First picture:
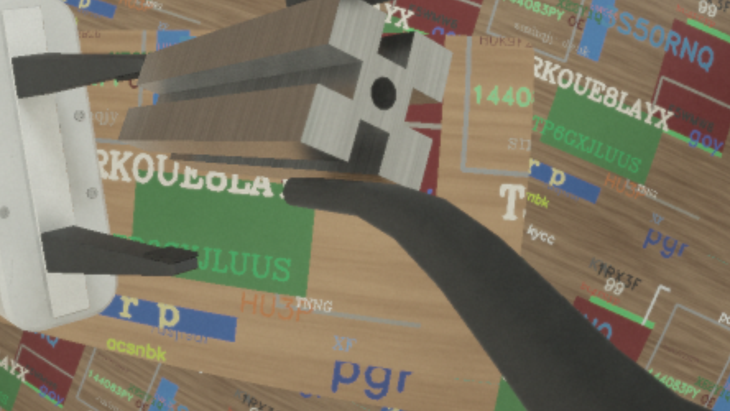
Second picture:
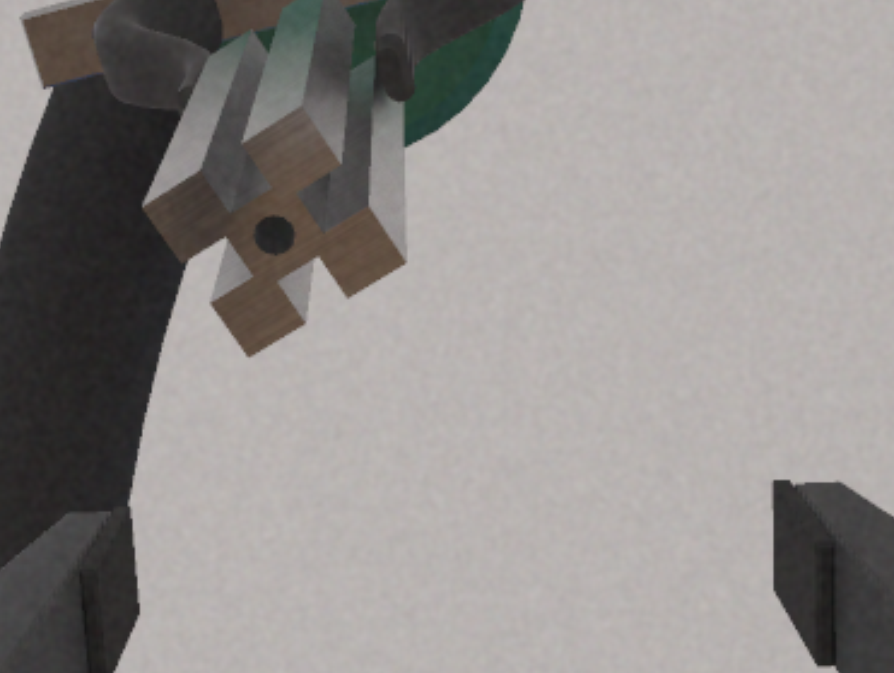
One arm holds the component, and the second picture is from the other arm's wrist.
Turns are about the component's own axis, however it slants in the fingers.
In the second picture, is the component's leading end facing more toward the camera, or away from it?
Toward
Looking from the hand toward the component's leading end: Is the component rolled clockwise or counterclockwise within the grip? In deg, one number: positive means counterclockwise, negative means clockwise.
-18
